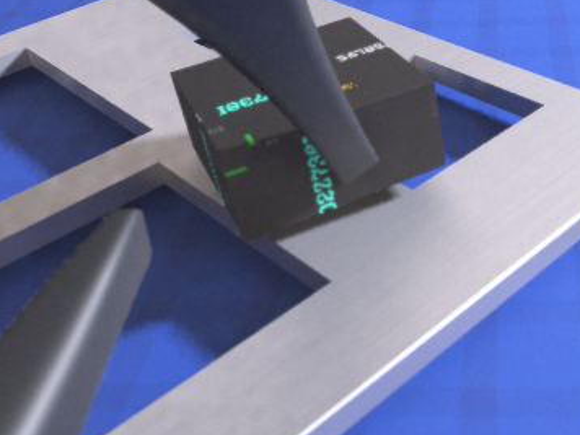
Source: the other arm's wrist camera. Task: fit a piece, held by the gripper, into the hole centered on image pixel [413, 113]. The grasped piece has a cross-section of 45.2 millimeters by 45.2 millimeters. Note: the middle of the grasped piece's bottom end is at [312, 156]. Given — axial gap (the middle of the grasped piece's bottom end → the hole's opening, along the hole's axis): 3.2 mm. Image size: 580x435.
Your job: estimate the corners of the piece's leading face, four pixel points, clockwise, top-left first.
[193, 148], [363, 90], [445, 165], [245, 243]
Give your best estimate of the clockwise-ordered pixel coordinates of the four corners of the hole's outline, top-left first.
[284, 121], [414, 54], [545, 105], [412, 189]
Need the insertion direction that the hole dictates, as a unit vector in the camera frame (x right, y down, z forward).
[0.08, 0.84, 0.53]
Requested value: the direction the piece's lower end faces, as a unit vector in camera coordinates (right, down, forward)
[0.13, 0.85, 0.50]
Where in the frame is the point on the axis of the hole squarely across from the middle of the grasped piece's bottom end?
[412, 102]
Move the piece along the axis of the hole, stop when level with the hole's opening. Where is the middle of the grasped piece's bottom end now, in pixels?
[314, 168]
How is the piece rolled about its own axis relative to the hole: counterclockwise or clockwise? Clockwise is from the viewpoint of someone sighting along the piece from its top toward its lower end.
Clockwise
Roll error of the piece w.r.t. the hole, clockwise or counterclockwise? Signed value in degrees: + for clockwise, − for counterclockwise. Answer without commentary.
+18
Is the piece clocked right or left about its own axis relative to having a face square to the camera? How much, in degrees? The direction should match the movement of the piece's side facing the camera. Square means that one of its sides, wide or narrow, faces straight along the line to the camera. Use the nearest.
14° right
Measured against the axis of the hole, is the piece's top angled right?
No
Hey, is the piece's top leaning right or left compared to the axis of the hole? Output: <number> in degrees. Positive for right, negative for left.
-3
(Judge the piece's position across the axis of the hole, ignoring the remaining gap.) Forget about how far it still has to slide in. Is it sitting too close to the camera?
Yes
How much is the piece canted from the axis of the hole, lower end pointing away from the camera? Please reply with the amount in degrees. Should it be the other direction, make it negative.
-2
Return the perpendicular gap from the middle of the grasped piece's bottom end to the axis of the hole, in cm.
3.2
